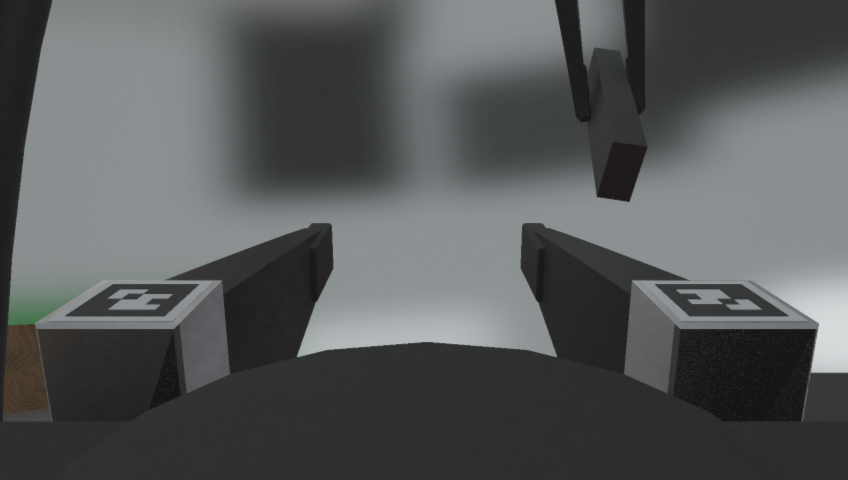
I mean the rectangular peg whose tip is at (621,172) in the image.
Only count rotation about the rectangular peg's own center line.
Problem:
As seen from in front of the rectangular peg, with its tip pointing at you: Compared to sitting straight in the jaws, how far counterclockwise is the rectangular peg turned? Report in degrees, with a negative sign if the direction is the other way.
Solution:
-19

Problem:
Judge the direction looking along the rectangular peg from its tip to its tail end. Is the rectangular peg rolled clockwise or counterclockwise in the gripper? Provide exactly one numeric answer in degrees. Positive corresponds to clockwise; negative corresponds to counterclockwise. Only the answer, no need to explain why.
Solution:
19

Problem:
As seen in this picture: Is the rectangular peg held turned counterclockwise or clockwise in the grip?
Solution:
clockwise
